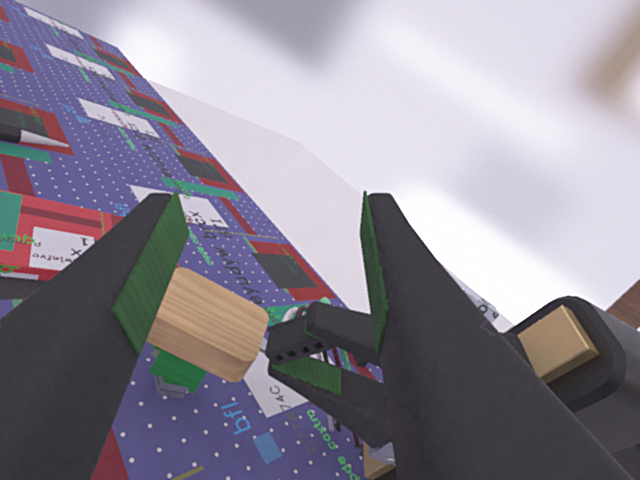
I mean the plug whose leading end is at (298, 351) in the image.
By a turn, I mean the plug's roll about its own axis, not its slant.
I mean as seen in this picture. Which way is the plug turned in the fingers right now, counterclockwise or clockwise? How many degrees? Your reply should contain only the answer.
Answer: 31° clockwise
